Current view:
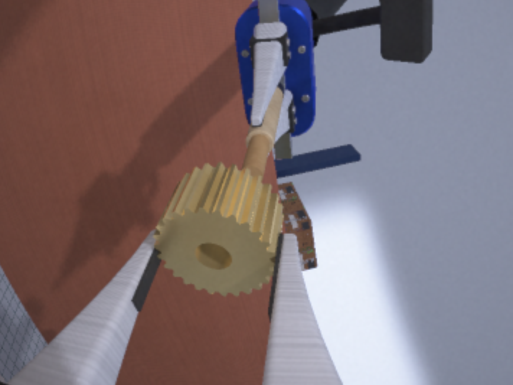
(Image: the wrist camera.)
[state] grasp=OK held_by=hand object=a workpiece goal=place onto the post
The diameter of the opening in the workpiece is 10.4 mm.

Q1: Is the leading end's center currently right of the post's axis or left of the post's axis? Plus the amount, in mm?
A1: 5 mm left

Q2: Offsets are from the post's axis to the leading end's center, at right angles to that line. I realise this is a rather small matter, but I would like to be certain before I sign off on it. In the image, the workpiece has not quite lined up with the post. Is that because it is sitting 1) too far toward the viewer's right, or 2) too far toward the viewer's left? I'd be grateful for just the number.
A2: 2

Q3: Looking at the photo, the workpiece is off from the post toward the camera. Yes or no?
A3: Yes

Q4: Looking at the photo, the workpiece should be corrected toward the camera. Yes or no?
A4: No

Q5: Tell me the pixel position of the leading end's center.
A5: [228, 209]

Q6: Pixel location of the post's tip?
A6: [251, 176]

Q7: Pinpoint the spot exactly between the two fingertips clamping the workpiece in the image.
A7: [221, 236]

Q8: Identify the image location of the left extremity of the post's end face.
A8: [240, 172]

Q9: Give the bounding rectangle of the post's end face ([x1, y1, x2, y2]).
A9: [240, 166, 263, 185]

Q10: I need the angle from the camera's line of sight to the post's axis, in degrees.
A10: 36

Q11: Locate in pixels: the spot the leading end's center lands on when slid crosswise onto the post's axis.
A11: [236, 242]

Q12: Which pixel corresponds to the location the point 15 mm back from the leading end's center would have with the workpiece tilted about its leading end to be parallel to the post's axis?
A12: [219, 242]
